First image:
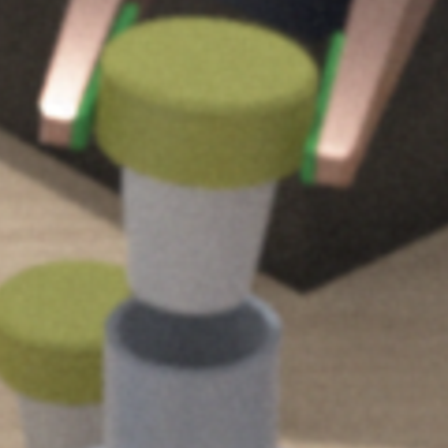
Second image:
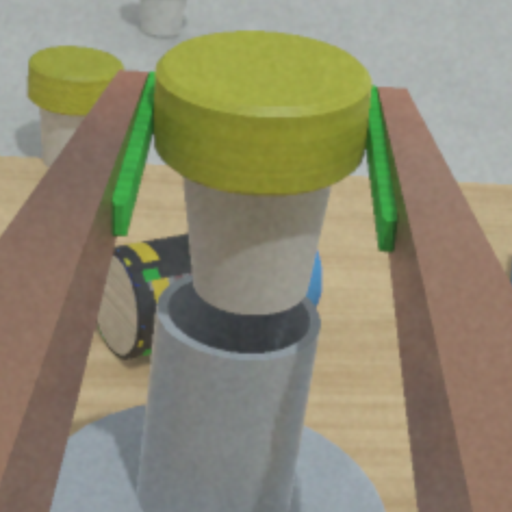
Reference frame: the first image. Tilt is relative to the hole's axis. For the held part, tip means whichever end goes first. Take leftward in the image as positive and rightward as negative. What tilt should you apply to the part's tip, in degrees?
-4°
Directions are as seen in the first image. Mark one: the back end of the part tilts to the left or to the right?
right
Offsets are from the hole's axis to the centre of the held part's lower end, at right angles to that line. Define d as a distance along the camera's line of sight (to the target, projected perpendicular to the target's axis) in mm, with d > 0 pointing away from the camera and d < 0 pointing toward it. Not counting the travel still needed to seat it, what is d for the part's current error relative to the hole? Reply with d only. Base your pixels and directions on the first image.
1.7
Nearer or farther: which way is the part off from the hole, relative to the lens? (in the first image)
Farther
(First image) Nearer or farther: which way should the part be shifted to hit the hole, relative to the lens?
Nearer
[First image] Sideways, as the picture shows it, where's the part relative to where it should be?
Too far left
